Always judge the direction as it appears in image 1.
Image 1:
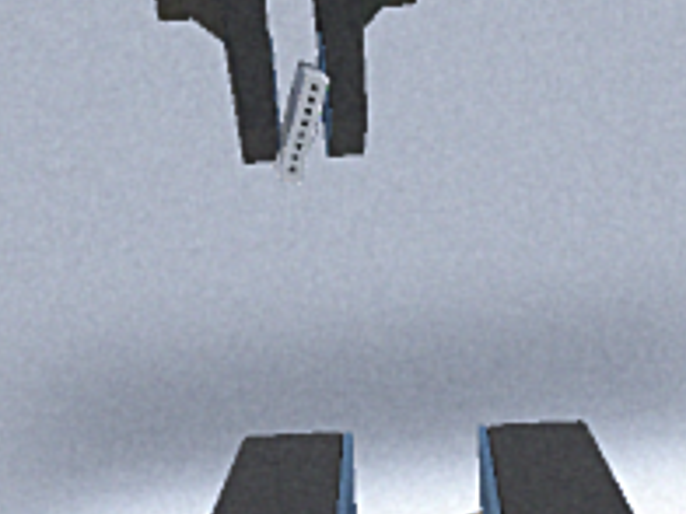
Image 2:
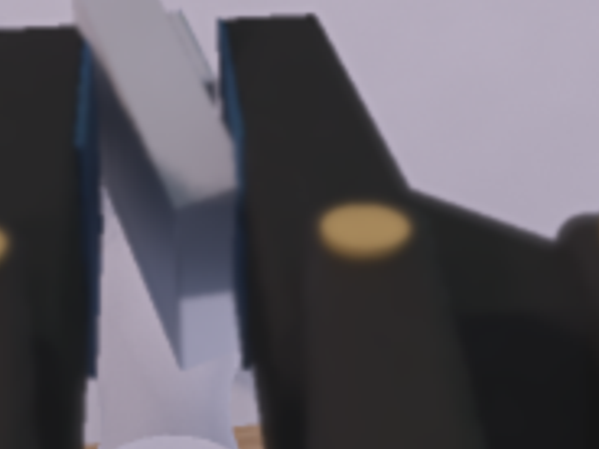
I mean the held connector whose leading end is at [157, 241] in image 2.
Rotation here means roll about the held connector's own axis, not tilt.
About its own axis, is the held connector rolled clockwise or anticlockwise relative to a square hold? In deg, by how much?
Clockwise, 19°
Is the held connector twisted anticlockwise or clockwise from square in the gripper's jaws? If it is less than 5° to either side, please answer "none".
Clockwise
